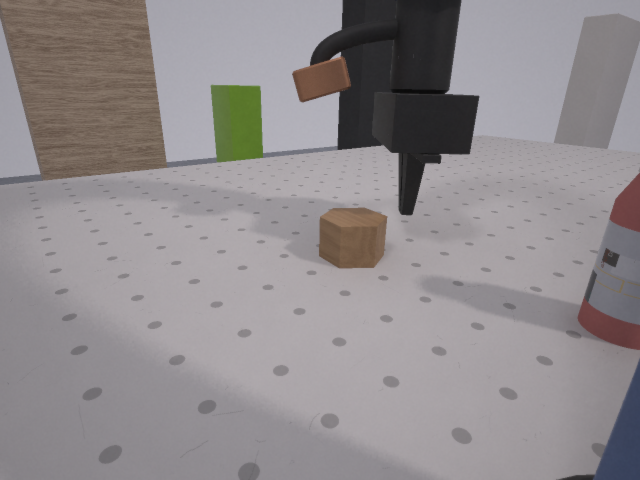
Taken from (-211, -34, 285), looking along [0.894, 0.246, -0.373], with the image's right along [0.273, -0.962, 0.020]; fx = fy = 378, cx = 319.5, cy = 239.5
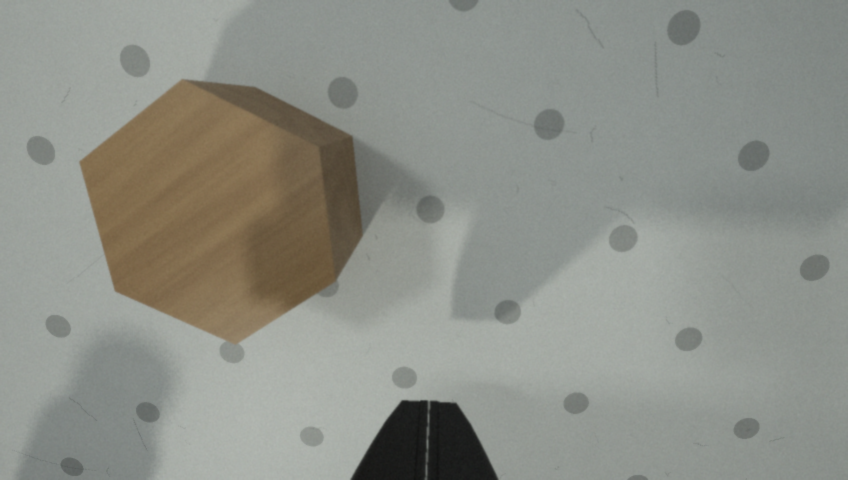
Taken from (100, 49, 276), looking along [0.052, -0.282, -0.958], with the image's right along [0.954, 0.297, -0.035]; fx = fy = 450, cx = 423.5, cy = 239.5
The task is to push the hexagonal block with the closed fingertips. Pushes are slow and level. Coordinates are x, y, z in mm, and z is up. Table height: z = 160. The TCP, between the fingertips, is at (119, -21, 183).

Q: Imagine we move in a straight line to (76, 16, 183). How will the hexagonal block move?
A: It slides, and turns counterclockwise by about 10° (seen from above).
